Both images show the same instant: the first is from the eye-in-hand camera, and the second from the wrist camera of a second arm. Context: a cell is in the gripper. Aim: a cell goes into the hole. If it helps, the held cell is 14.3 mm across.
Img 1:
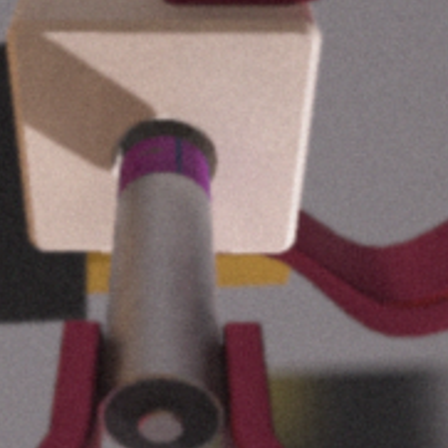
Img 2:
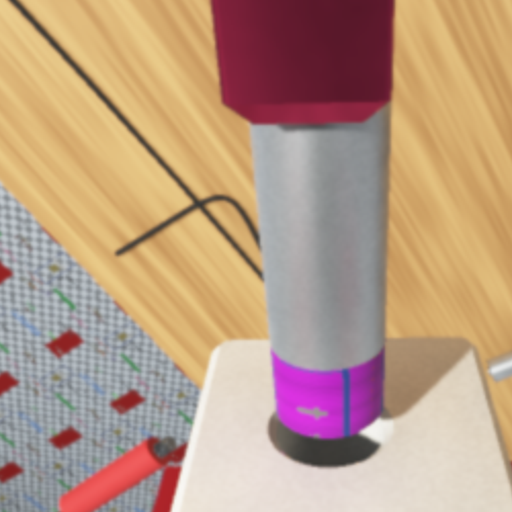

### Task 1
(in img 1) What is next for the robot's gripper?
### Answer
It's lined up and straight, so guide it straight in.
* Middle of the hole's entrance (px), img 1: (164, 162)
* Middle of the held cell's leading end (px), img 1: (163, 174)
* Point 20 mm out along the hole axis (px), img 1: (163, 238)
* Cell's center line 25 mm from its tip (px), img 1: (162, 276)
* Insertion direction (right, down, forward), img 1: [0.02, -0.63, 0.77]
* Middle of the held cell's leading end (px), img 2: (329, 405)
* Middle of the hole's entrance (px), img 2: (330, 425)
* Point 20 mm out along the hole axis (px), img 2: (326, 293)
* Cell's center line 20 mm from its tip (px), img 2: (325, 267)
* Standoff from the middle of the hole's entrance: 3 mm
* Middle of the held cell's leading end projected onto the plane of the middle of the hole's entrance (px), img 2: (330, 425)
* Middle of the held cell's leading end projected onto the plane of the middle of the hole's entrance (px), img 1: (164, 162)
